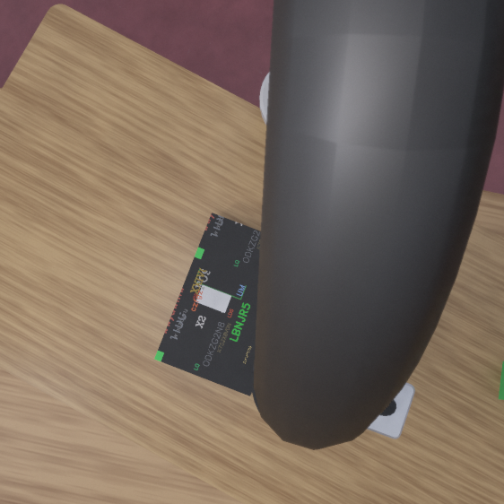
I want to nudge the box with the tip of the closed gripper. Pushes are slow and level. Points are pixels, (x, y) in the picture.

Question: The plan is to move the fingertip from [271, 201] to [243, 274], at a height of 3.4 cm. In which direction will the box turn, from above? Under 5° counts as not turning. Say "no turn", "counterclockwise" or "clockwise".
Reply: no turn
